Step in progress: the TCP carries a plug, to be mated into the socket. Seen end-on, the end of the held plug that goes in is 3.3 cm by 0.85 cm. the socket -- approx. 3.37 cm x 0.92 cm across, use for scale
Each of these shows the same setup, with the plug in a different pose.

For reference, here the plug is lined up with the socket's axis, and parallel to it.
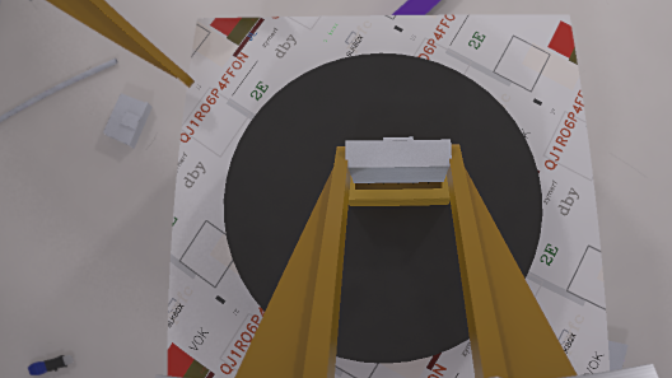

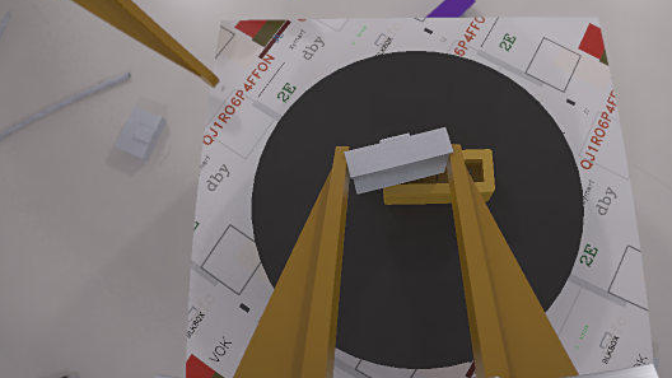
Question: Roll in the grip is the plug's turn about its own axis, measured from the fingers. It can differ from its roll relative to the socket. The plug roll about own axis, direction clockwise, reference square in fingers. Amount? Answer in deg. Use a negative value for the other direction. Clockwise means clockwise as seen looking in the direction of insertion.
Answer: -14
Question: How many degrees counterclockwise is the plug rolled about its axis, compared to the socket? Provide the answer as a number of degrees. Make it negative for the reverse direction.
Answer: +14
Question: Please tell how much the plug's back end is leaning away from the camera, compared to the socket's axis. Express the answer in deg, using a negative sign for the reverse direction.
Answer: -2
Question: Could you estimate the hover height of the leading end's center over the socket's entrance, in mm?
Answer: 1 mm
